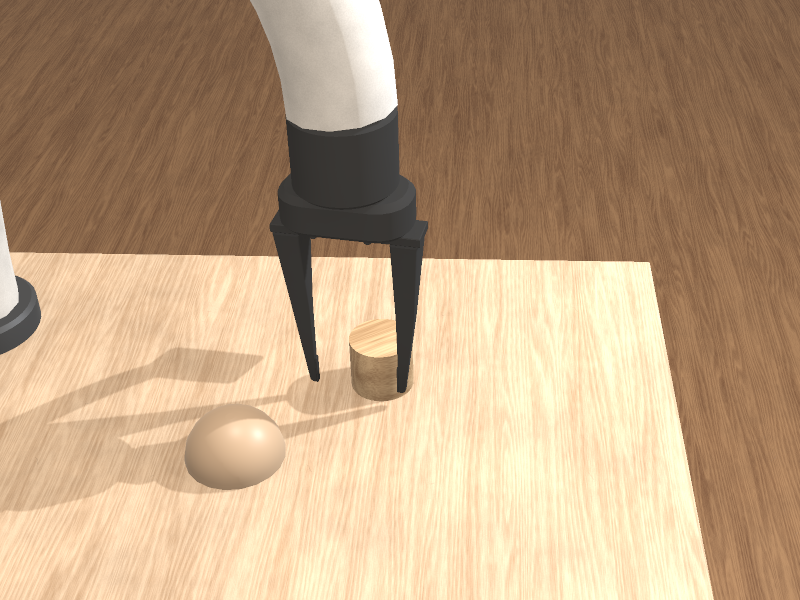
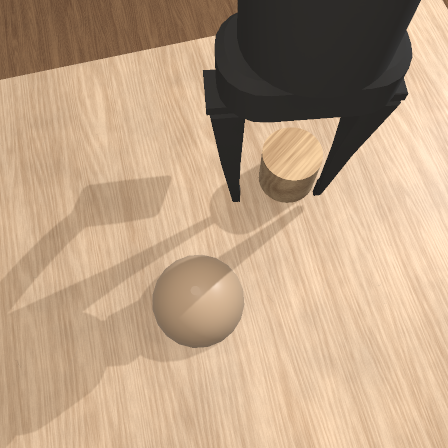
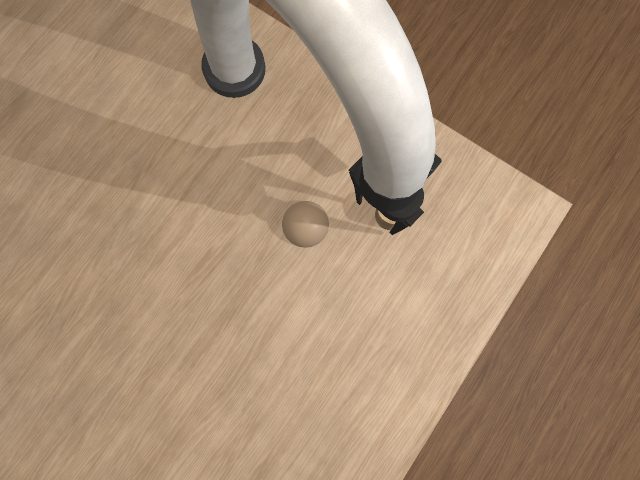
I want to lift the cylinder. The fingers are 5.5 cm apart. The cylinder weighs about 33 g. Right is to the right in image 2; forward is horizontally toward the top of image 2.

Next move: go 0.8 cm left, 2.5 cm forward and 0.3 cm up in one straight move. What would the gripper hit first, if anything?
The cylinder
